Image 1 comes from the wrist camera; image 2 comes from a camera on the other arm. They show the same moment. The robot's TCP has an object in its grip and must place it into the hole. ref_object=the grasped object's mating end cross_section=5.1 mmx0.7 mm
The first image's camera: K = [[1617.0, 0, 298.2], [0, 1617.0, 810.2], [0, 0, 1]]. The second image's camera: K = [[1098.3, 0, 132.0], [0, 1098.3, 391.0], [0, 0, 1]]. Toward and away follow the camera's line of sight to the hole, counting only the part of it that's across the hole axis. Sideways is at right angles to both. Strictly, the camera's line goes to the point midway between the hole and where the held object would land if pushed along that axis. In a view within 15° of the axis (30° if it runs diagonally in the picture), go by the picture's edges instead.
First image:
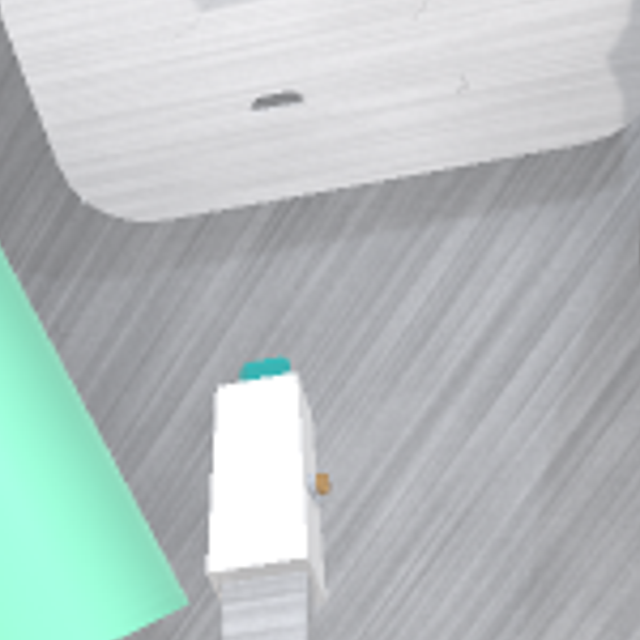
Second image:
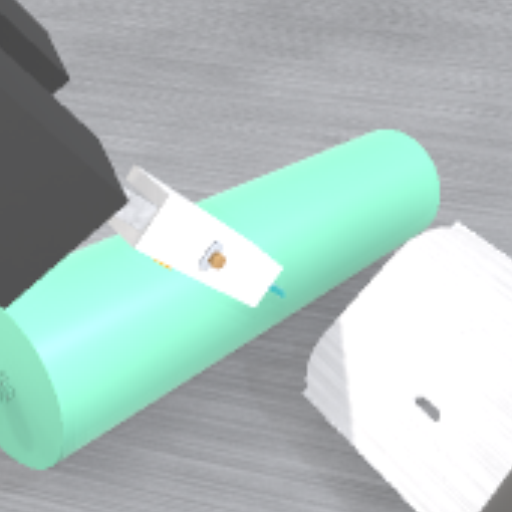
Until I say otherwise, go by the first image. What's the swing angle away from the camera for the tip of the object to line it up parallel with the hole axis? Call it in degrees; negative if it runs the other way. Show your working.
Tip at (264, 362)
30 mm back along its center line: (268, 622)
If it were straight, that would be at (263, 602)
The difference has a component of 22.3 px away from the camera
At about 7.3 px/mm, that's 22.3 / 7.3 = 3.1 mm
Its tail end leans asin(3.1 / 30) = 6° that way, so its tip points toward the camera
=> 6
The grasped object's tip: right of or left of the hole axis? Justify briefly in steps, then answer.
Tip at (264, 362), hole at (277, 101)
Gap along the axis ≈ 41.1 mm
Pushed straight in, it lands at (265, 104)
Its miss has a component of 11.1 px left
Scale that way ≈ 9.06 px/mm
Offset = 11.1 / 9.06 = 1.2 mm
=> Left
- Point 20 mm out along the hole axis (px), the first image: (277, 219)
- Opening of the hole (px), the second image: (427, 407)
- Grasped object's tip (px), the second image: (276, 287)
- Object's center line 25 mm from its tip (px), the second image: (142, 210)
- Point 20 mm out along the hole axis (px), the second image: (362, 356)
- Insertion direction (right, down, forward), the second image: [0.64, 0.38, 0.67]
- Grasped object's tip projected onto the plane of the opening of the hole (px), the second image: (422, 403)
